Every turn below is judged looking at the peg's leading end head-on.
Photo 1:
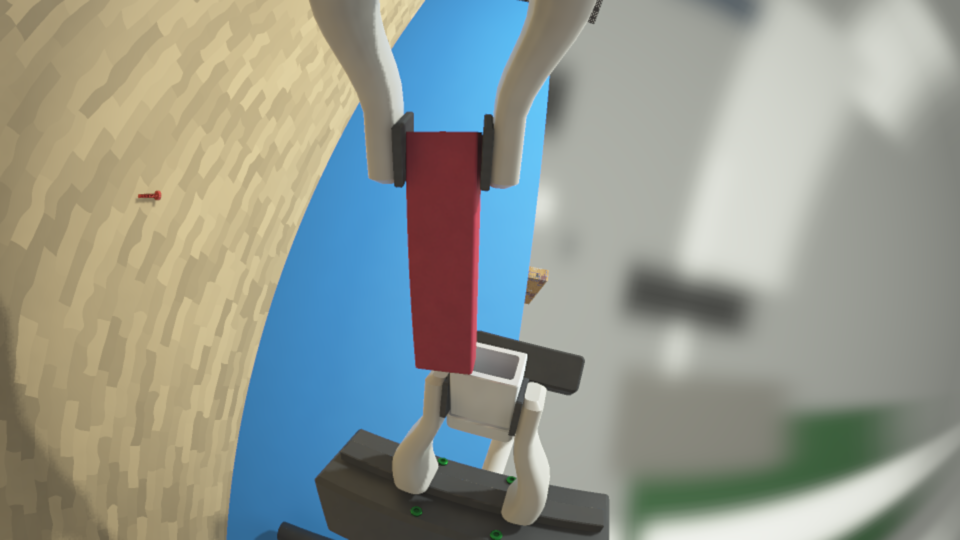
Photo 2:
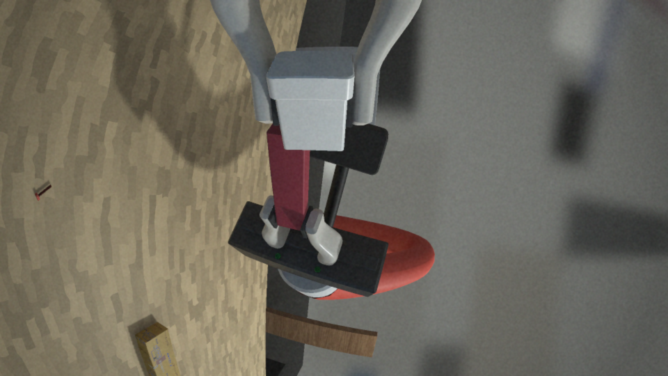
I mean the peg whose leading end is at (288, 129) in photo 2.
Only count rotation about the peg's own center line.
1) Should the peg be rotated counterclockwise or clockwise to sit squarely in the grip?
clockwise
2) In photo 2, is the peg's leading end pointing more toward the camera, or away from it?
toward
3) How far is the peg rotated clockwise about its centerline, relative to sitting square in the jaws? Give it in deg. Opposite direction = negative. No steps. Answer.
-7
